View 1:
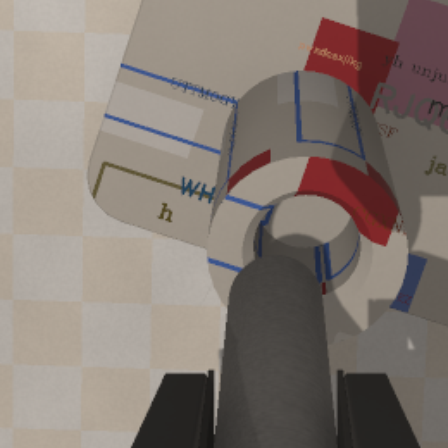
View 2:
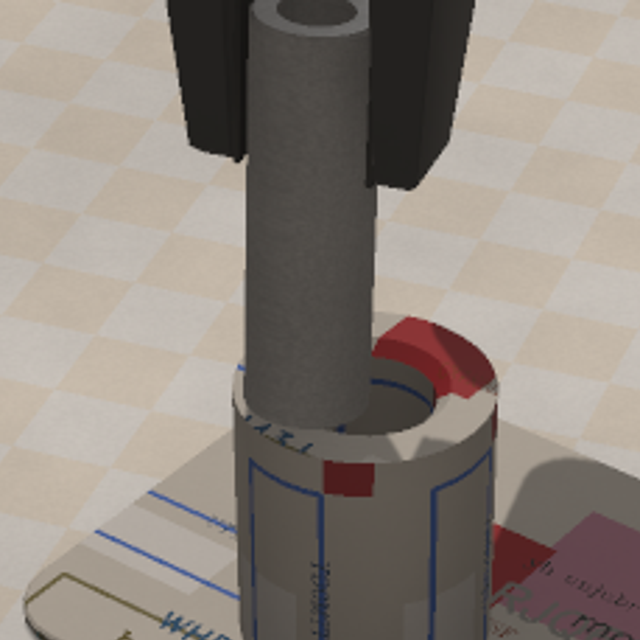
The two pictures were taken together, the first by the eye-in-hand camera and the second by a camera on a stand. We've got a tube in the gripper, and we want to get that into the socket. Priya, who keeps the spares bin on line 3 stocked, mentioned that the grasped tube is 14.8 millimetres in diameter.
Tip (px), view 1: (275, 302)
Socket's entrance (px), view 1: (307, 252)
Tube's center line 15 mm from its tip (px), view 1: (275, 363)
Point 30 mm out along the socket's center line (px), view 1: (315, 400)
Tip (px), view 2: (306, 397)
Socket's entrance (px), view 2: (365, 385)
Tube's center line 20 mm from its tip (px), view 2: (310, 240)
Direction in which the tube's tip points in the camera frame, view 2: [-0.06, 0.77, 0.63]
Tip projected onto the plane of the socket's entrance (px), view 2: (306, 409)
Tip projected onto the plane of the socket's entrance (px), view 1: (275, 294)

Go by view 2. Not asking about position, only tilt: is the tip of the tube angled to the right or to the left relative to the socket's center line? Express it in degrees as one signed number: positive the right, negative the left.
-2

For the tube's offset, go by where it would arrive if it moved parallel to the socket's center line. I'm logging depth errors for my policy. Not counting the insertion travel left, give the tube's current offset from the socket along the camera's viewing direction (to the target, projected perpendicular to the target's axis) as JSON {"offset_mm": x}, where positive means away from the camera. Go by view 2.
{"offset_mm": -5.1}

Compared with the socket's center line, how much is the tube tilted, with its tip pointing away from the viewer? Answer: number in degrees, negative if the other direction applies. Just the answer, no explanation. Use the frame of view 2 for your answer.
-5

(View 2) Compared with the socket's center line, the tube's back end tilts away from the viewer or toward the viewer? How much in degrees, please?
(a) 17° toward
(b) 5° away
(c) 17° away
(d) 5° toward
b

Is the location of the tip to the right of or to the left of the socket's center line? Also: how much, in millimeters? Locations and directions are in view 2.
7.0 mm left

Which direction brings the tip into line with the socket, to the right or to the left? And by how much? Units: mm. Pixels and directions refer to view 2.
7.0 mm right

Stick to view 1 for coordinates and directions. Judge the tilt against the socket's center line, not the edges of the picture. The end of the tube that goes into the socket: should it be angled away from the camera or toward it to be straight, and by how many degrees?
Toward the camera, 5°

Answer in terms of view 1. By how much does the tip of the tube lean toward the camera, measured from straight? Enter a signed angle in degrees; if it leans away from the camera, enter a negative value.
-5°
